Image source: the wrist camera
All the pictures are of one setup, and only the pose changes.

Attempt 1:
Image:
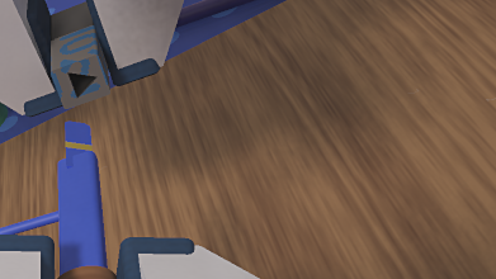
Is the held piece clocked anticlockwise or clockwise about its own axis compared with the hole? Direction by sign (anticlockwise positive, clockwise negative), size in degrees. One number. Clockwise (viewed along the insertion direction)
-1

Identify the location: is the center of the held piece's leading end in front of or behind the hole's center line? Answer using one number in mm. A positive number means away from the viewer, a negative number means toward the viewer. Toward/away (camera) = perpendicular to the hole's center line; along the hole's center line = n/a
0

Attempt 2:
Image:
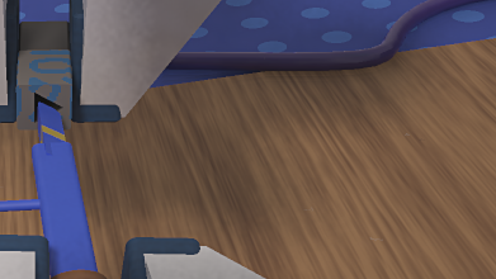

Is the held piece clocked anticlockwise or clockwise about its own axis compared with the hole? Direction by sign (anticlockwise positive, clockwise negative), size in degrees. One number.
-1

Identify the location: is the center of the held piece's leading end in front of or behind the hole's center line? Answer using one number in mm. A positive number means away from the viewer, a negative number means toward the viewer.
0

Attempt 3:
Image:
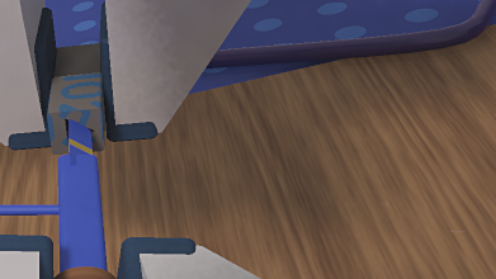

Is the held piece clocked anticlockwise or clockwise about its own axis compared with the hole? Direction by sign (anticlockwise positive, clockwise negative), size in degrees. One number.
-7

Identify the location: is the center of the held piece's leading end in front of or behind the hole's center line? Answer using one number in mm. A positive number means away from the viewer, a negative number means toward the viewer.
-1

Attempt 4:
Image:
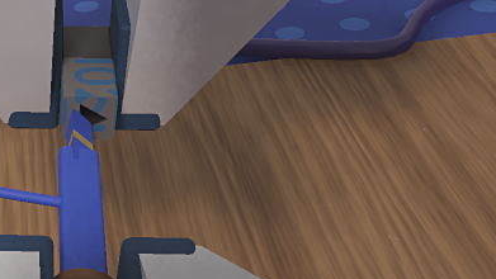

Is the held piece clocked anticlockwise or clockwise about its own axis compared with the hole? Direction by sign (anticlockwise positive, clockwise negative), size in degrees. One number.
-11

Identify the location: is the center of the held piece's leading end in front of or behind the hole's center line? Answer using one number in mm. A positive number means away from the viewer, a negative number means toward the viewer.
-1

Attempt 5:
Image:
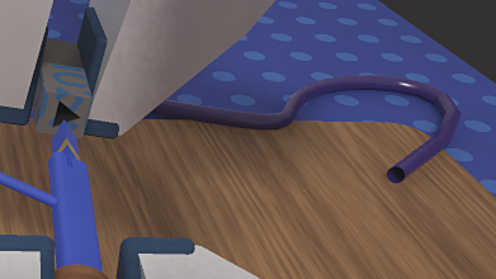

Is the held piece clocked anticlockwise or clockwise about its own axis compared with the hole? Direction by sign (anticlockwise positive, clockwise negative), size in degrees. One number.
-17

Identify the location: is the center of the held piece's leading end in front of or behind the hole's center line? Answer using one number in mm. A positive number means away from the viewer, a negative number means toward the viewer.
-4
